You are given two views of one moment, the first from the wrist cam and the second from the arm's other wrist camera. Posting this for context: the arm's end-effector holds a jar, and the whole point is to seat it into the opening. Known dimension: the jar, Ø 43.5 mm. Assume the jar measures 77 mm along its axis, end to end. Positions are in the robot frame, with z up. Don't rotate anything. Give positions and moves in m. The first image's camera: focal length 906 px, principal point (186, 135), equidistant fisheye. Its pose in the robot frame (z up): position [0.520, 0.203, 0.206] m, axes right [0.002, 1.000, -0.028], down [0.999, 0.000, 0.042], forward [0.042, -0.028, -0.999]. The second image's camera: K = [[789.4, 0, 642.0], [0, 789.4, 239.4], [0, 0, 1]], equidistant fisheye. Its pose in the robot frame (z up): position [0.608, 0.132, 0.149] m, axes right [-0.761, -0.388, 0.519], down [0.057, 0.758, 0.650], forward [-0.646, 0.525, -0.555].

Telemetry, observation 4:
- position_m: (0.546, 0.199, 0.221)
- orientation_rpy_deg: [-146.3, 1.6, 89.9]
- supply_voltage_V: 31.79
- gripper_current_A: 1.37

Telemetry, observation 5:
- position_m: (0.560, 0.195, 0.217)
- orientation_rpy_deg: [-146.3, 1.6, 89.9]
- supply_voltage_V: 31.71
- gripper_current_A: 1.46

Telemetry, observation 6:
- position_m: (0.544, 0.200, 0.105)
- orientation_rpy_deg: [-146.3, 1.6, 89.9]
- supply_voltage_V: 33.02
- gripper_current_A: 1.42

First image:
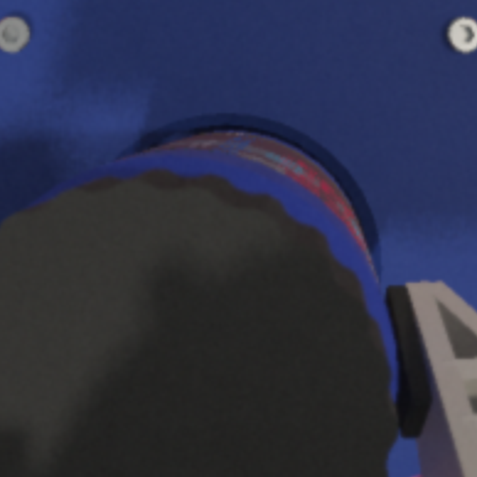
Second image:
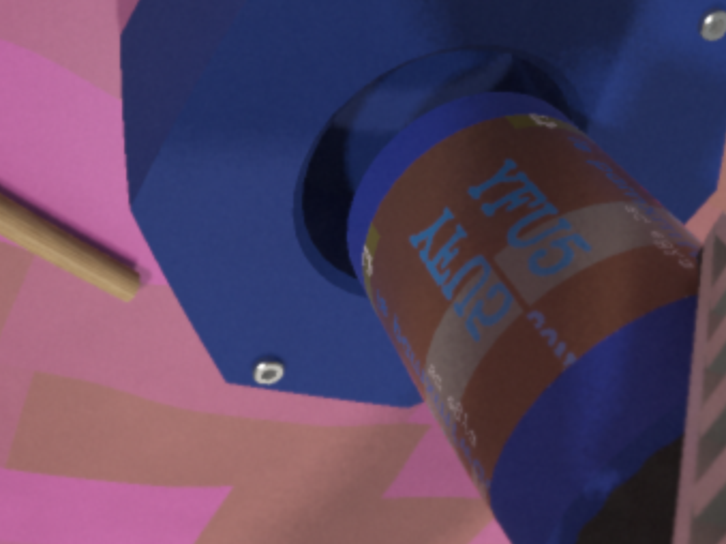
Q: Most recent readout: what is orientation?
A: [-146.3, 1.6, 89.9]
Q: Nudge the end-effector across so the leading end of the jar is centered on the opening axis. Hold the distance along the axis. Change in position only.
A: (0.002, -0.001, 0.000)
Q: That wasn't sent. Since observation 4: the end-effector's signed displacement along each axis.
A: (-0.002, 0.001, -0.116)
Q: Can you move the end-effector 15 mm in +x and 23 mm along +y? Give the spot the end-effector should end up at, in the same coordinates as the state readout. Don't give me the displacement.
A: (0.559, 0.223, 0.105)
